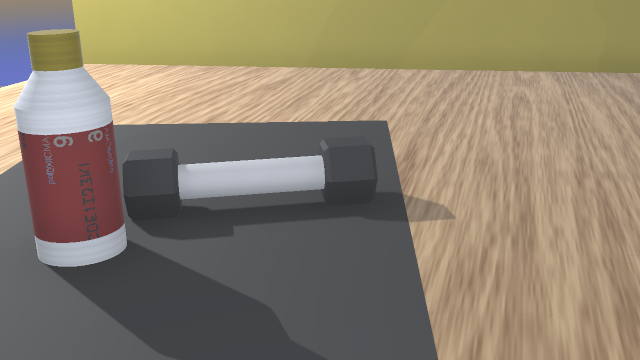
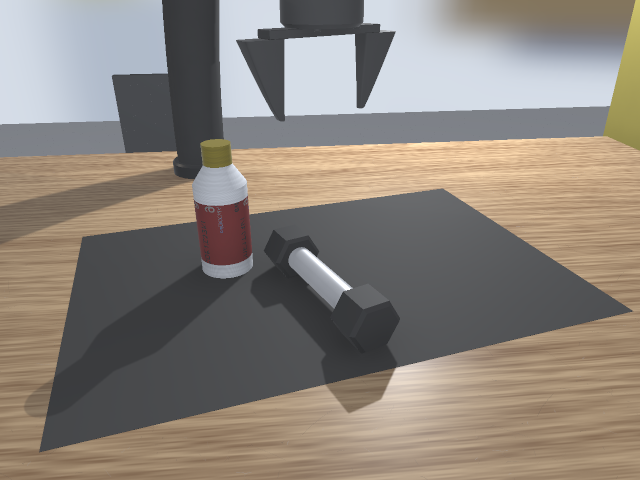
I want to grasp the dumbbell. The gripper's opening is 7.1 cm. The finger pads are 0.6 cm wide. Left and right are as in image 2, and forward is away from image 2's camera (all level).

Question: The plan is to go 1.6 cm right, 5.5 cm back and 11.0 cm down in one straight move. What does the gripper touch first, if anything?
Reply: Nothing
